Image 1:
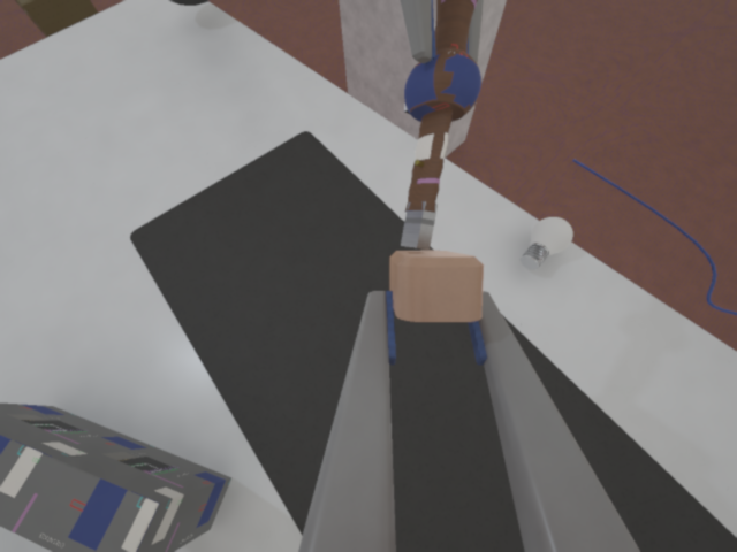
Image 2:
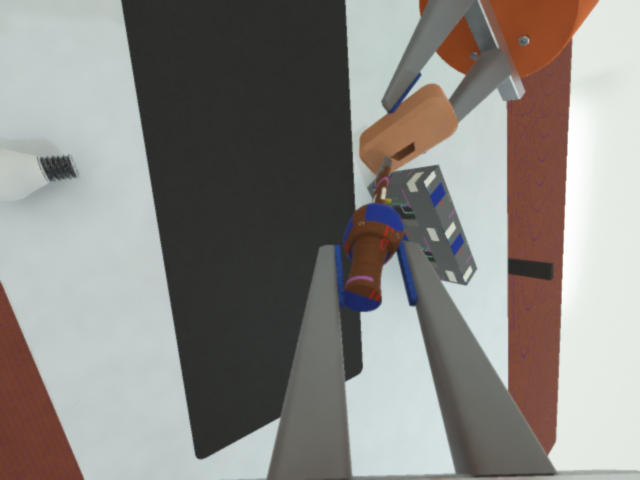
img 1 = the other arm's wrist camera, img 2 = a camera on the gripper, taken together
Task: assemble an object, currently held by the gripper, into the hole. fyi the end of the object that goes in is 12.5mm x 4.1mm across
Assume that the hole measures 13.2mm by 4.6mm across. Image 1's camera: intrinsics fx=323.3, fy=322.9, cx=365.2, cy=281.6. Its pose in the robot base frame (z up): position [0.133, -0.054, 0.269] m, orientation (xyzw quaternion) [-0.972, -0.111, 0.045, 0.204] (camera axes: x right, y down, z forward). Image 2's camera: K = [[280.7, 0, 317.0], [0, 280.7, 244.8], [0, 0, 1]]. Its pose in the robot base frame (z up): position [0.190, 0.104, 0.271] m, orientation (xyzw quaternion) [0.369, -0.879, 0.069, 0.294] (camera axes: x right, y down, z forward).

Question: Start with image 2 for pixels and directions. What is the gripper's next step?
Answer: Swing the object's tail end 7° to the right and 7° away from the viewer, pivoting on its tip. Turn it 35° clockwise, as seen from its tail end. Move the object 9.8 mm to the right and 4.3 mm toward the viewer. Then slide it straight in.

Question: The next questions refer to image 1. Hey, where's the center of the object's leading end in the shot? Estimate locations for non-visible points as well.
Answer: (412, 247)

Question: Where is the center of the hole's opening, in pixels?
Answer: (415, 252)

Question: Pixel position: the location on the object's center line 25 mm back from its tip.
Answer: (425, 176)

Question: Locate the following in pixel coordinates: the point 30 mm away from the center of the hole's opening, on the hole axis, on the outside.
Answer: (416, 155)

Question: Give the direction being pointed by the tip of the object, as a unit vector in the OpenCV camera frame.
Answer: [-0.16, 0.98, 0.09]

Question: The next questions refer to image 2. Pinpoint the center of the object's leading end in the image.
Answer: (384, 165)

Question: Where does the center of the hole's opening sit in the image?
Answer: (404, 153)

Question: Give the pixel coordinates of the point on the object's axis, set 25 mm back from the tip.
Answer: (379, 193)

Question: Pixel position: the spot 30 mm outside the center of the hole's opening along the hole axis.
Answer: (410, 193)

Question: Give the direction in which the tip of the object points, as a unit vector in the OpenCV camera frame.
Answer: [0.25, -0.69, 0.68]

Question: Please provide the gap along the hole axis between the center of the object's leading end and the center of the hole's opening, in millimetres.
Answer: 1.2 mm

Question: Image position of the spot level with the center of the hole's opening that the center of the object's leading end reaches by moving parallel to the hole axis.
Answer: (384, 164)

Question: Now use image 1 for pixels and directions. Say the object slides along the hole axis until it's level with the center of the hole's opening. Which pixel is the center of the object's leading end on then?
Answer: (412, 251)

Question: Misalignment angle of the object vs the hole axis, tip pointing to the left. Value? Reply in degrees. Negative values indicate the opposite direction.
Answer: 9

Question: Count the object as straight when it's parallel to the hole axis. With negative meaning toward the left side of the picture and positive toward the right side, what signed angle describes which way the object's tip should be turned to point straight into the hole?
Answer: +9°

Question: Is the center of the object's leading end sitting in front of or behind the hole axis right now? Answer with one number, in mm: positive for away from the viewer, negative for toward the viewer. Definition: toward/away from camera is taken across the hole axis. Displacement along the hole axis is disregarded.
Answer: 10.7

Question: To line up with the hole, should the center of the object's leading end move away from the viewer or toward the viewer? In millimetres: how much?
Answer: Toward, 10.7 mm
